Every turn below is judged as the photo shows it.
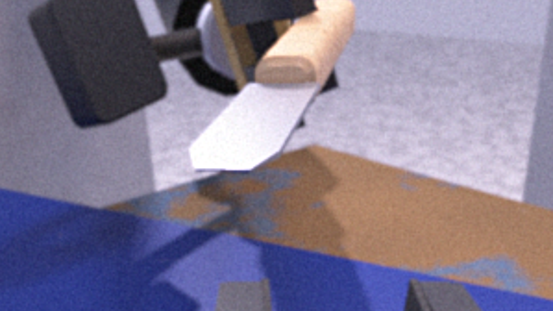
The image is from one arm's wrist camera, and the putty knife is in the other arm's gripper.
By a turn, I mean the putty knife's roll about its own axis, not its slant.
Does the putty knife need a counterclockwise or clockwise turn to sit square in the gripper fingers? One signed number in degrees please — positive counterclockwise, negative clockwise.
16

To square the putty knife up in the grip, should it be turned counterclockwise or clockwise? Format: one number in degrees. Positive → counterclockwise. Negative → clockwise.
16
